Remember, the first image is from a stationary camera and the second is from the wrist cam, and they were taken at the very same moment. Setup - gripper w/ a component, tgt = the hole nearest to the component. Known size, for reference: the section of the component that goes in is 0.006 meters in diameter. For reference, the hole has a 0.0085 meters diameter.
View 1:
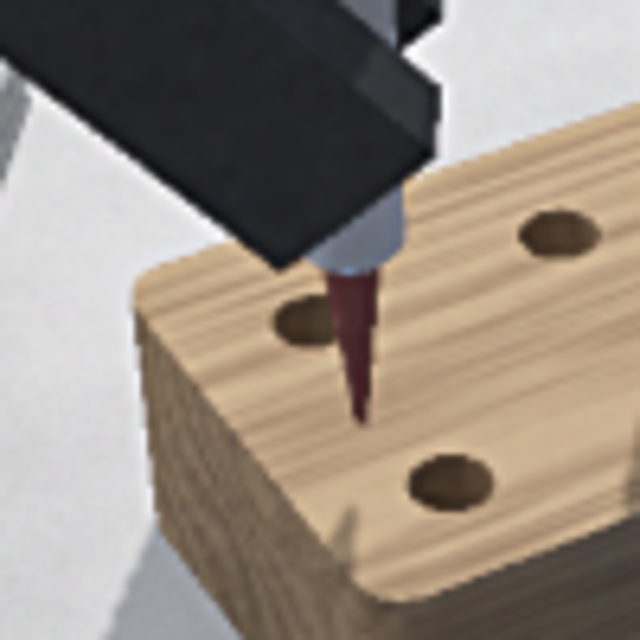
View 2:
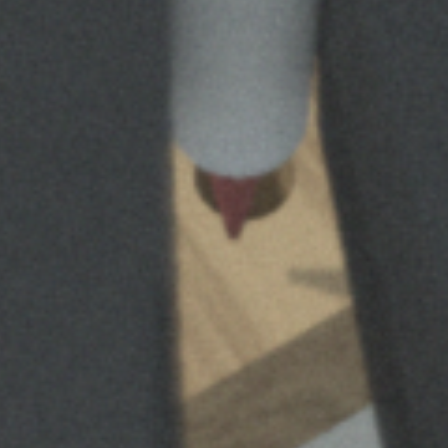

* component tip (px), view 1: [361, 421]
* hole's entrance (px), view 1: [450, 483]
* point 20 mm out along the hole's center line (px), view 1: [443, 325]
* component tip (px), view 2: [233, 234]
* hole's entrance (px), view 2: [244, 174]
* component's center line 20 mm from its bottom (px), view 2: [237, 127]
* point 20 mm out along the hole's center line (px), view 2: [249, 67]
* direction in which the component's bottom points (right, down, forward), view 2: [0.01, 0.44, 0.90]
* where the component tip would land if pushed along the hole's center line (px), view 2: [232, 266]
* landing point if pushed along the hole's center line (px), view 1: [364, 474]
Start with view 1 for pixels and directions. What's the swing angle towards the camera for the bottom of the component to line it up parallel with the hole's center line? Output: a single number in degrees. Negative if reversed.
0.0
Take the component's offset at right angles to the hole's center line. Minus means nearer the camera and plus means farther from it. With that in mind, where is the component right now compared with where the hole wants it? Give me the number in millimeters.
+2 mm
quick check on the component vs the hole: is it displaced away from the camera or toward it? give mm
away from the camera, 2 mm
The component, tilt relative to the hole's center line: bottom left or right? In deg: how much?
0.0 degrees
